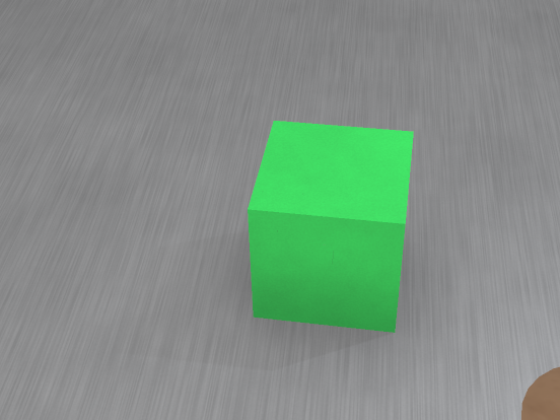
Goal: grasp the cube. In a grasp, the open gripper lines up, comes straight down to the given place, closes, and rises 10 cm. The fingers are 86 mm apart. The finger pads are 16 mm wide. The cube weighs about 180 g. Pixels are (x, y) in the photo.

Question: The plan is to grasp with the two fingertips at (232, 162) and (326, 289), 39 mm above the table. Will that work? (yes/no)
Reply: no
